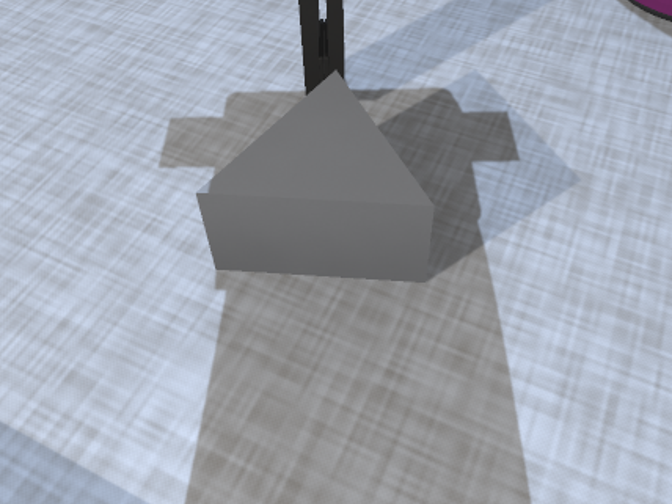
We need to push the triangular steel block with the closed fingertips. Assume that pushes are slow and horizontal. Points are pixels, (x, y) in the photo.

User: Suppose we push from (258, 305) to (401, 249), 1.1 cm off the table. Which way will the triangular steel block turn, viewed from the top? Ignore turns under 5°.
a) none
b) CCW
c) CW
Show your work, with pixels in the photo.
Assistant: In the photo, it goes mostly right.
The center of mass is at (324, 191). Projected to the push's height, it's at (325, 202).
The push's line passes below the center of mass.
Pushing right, below the center of mass, turns it counterclockwise.
Answer: b
